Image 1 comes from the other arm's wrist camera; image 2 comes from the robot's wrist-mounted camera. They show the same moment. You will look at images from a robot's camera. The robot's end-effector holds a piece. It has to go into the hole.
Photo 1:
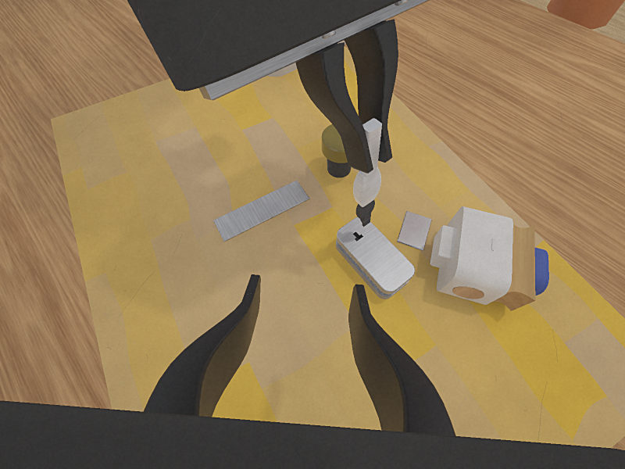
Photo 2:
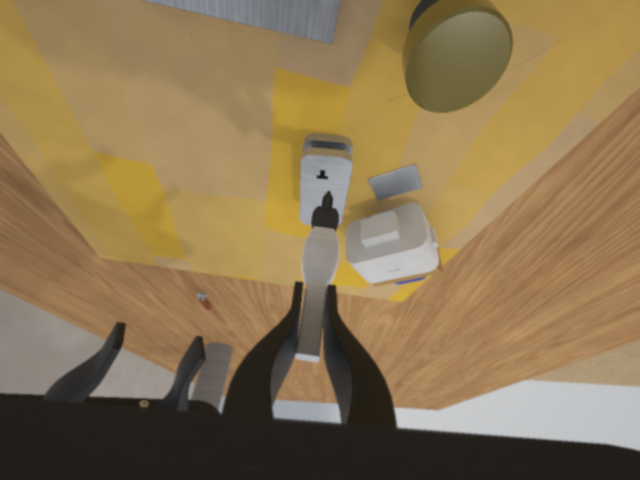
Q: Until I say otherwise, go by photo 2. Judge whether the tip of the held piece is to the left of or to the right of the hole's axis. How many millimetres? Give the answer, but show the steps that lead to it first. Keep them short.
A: Tip at [328, 192], hole at [322, 174]
Gap along the axis ≈ 13.3 mm
Pushed straight in, it lands at [329, 175]
Its miss has a component of 7.4 px right
Scale that way ≈ 1.77 px/mm
Offset = 7.4 / 1.77 = 4.2 mm
Answer: Right, 4.2 mm

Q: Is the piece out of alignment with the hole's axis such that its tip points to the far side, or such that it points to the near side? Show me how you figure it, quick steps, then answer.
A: If it were straight, the piece would be seen about 45° from end-on
It's seen about 40° from end-on
Its tail end leans 45 - 40 = 5° to the near side, so its tip points to the far side
Answer: Far side

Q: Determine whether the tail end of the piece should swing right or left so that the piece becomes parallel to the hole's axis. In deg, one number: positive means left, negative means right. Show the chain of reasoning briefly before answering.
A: Tip at [328, 192]
50 mm back along its center line: [318, 268]
If it were straight, that would be at [323, 274]
The difference has a component of 5.5 px left
At about 2.31 px/mm, that's 5.5 / 2.31 = 2.4 mm
Its tail end leans asin(2.4 / 50) = 3° that way, so its tip points right
Answer: -3
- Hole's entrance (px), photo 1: [357, 235]
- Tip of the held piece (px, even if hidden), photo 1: [364, 224]
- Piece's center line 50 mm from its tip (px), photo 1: [367, 178]
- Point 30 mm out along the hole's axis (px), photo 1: [362, 214]
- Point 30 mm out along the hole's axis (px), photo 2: [319, 215]
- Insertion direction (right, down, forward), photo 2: [0.06, -0.81, 0.58]
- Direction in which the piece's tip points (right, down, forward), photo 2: [0.10, -0.76, 0.64]
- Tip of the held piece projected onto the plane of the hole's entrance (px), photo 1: [361, 233]
